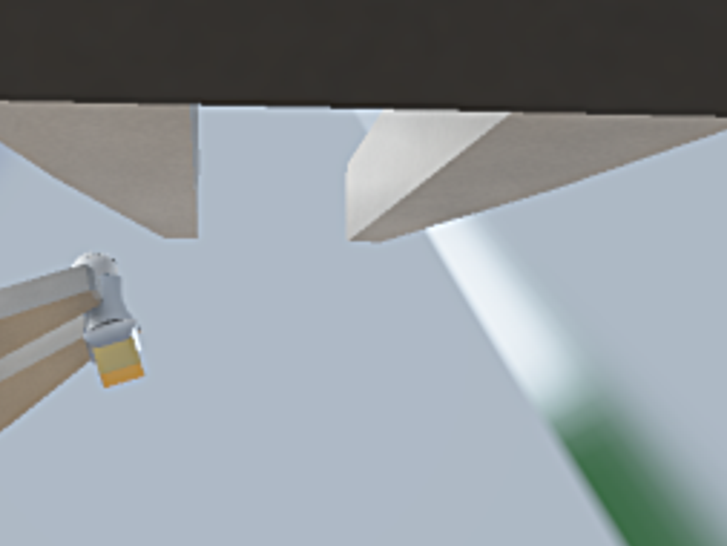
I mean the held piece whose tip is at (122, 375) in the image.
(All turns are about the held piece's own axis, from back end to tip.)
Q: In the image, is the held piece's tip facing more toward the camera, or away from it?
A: toward

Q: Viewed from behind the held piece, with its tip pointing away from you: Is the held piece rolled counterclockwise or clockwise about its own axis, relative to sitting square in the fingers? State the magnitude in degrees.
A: 15.9° counterclockwise

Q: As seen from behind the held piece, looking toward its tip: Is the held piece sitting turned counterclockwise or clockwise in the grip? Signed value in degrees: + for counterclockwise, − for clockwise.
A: 15.9

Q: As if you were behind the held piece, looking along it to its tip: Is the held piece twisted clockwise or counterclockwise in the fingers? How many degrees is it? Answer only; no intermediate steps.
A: 15.9° counterclockwise
